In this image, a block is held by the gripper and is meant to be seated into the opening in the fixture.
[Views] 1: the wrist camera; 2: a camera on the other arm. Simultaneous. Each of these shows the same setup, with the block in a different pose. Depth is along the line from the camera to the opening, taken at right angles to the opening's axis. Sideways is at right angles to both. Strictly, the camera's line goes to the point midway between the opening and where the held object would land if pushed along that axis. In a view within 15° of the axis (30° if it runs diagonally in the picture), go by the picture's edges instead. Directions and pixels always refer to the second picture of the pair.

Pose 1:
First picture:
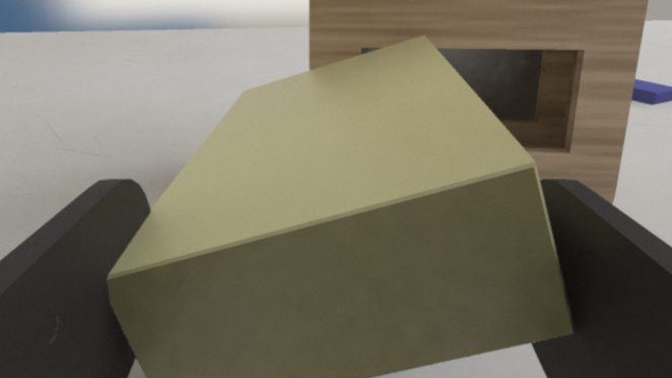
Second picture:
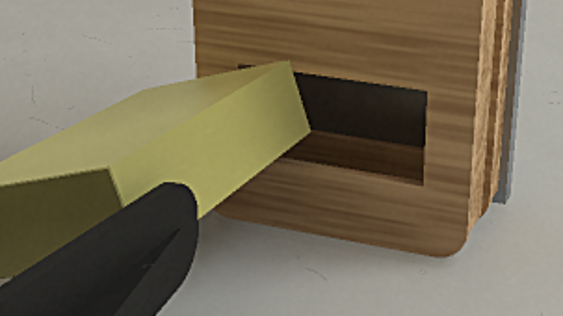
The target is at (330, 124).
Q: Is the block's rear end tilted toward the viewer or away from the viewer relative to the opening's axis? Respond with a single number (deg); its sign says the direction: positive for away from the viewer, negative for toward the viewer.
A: 0
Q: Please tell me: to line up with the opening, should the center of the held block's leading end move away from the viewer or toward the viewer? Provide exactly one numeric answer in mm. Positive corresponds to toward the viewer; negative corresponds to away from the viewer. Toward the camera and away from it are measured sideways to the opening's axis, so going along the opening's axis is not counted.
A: 22
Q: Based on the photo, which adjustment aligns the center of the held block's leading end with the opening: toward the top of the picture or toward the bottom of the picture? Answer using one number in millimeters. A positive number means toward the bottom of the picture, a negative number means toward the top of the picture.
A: 18
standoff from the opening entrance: 0 mm

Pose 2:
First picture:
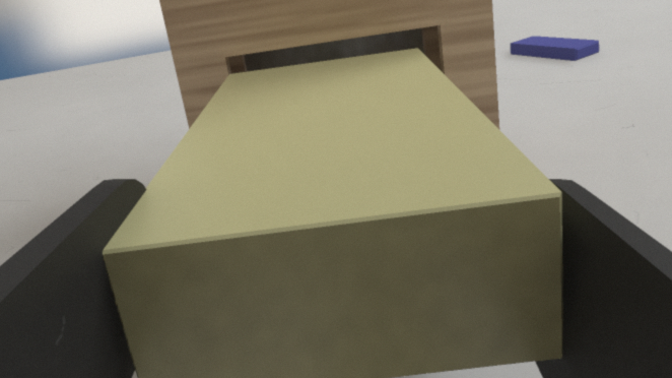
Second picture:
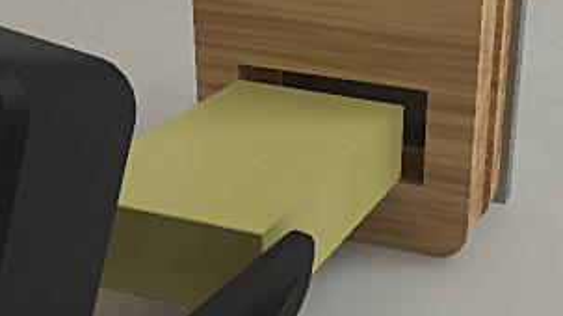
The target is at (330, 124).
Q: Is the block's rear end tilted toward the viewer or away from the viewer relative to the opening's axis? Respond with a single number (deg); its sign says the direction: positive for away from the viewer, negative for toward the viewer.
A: 0
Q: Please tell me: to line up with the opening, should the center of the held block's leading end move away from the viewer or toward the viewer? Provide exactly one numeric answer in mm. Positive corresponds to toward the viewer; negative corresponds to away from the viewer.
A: 3
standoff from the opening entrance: 0 mm

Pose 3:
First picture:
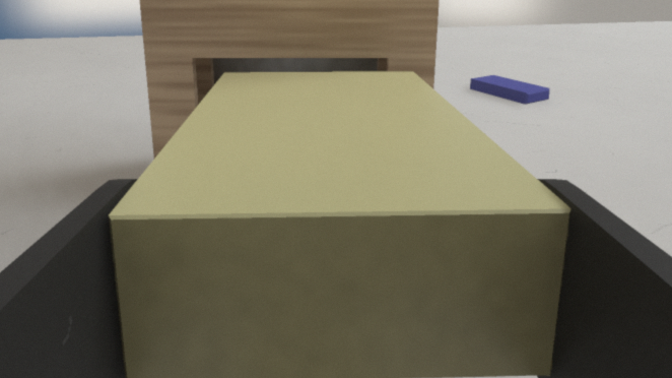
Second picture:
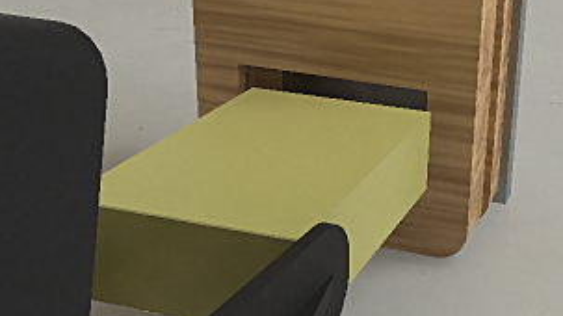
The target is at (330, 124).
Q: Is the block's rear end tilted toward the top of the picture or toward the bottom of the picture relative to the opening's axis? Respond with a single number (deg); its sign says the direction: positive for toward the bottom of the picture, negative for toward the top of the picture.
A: -2
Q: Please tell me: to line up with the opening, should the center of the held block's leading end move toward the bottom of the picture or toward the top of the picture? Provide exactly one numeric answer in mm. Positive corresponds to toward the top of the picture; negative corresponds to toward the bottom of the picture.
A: -2
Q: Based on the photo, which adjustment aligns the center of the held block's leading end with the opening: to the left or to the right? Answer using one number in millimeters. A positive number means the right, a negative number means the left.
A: -7
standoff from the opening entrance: 12 mm
